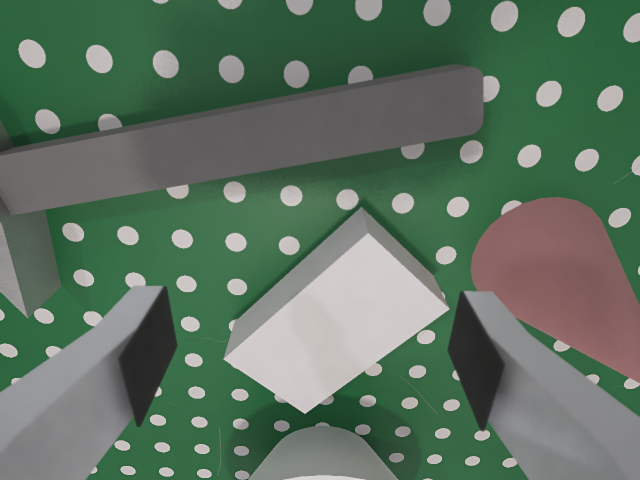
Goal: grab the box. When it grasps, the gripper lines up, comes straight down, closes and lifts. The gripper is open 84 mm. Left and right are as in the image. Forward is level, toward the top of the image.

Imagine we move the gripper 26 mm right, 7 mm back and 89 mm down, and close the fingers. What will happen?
It slips out as the fingers close.

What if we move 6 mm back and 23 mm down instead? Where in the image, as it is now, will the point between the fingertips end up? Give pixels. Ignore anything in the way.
(314, 291)

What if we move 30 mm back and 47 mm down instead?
(315, 308)

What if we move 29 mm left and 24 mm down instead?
(231, 276)

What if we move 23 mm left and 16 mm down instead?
(245, 290)

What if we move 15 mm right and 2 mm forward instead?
(363, 315)

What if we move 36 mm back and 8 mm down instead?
(314, 384)

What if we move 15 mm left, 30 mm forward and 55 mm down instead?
(275, 168)

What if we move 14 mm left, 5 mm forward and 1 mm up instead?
(264, 308)
